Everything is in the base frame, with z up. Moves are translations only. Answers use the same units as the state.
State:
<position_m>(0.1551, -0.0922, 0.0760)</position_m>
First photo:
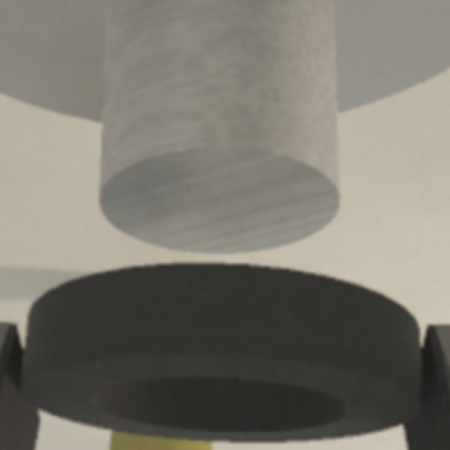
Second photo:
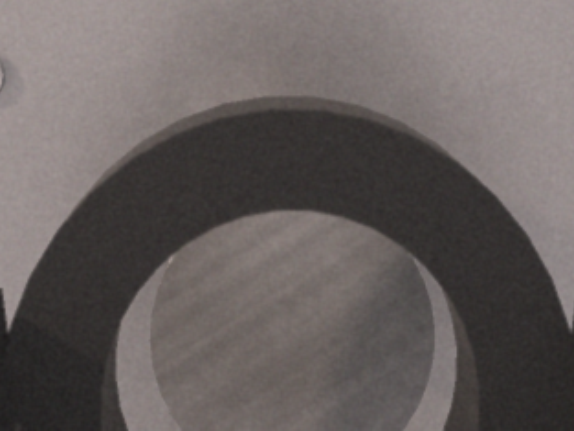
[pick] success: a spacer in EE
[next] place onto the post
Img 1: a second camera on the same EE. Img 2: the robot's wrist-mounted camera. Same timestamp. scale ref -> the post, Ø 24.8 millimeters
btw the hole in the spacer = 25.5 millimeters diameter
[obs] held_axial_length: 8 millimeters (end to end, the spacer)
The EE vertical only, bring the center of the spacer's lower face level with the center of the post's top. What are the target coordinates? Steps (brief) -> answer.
Now at (0.1551, -0.0922, 0.0760)
Move by (0.0000, 0.0000, -0.0128)
x: 0.1551 + 0.0000 = 0.1551
y: -0.0922 + 0.0000 = -0.0922
z: 0.0760 - 0.0128 = 0.0632
Answer: (0.1551, -0.0922, 0.0632)

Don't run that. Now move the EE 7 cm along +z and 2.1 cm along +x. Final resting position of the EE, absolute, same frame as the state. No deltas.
(0.1761, -0.0922, 0.1460)
